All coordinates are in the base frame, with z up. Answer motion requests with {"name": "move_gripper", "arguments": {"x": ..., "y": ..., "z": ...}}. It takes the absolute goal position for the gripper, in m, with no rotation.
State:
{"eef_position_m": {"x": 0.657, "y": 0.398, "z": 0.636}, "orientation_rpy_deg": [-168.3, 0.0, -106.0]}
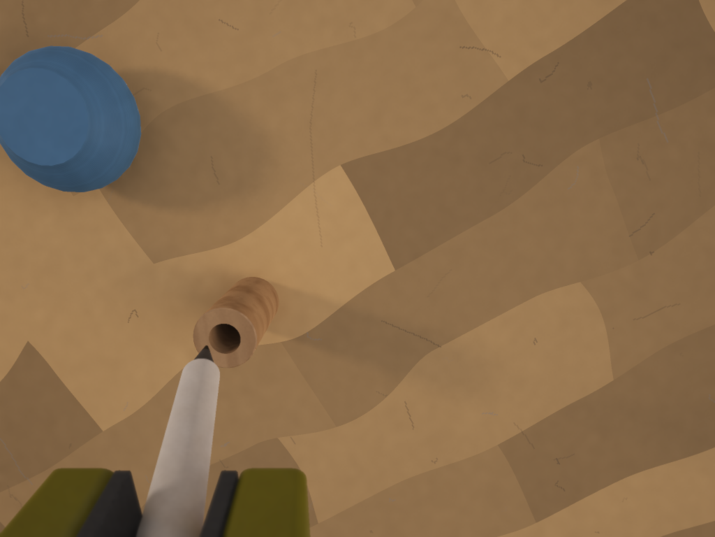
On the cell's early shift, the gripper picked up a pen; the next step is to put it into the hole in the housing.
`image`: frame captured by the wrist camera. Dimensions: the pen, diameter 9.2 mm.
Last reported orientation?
[-168.3, 0.0, -106.0]
